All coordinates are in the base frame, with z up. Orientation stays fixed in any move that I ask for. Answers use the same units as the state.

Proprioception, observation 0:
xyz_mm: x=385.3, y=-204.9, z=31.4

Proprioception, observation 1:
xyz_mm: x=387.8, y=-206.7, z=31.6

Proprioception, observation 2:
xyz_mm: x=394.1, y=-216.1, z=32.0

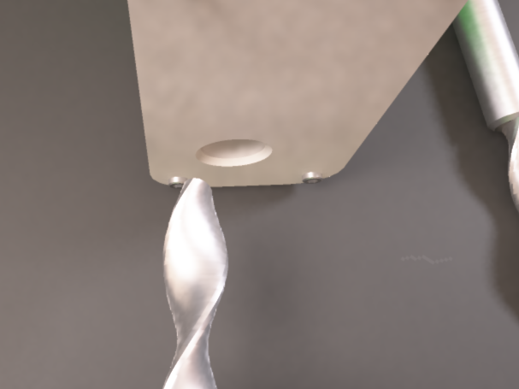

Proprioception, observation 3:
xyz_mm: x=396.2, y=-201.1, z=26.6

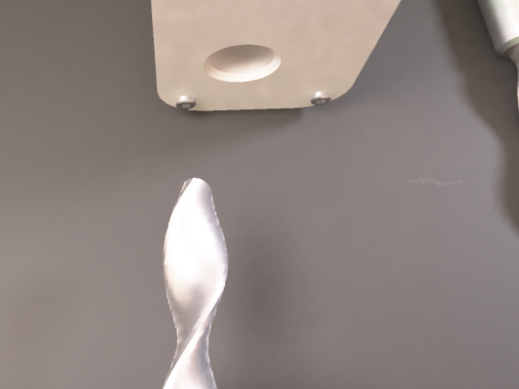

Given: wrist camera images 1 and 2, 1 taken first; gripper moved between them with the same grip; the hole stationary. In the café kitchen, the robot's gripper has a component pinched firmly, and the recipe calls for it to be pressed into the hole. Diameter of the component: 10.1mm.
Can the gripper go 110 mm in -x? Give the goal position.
x=286.2, y=-201.1, z=26.6

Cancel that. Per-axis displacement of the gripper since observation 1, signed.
x=8.4, y=5.6, z=-5.0
